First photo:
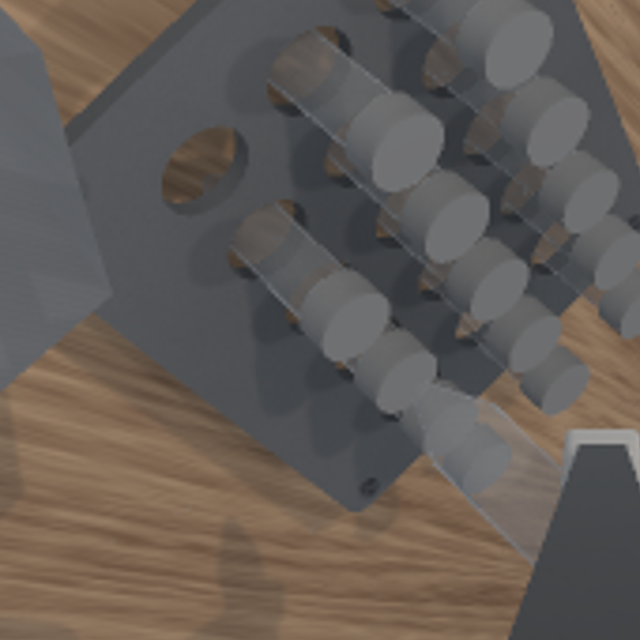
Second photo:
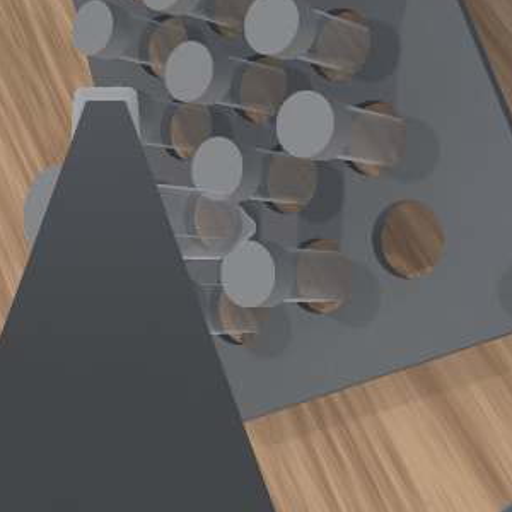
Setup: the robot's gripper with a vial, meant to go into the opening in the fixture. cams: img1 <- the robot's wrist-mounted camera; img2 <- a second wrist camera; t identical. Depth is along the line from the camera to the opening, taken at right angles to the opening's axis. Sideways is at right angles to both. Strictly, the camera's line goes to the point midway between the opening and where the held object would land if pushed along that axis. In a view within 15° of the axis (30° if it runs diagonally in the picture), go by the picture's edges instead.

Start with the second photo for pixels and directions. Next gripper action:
It's lined up and straight, so slide it straight in.

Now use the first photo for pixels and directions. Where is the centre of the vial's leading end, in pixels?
(419, 390)

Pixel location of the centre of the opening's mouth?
(205, 171)

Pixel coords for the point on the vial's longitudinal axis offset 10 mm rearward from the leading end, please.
(479, 450)

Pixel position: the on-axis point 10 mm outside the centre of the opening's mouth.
(247, 213)

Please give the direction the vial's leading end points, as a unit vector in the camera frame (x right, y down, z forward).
[-0.67, -0.61, 0.42]

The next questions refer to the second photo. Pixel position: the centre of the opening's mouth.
(407, 239)

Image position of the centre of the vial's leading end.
(249, 227)

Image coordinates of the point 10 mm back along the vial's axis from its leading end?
(203, 224)

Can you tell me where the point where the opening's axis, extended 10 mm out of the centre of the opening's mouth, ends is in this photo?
(376, 236)

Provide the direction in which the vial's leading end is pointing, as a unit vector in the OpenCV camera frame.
[0.67, 0.14, 0.73]

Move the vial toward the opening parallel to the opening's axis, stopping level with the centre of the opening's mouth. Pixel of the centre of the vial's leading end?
(410, 240)

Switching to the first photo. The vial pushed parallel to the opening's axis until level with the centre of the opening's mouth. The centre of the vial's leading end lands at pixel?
(200, 172)

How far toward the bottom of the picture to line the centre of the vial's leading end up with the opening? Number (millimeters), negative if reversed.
-0.5
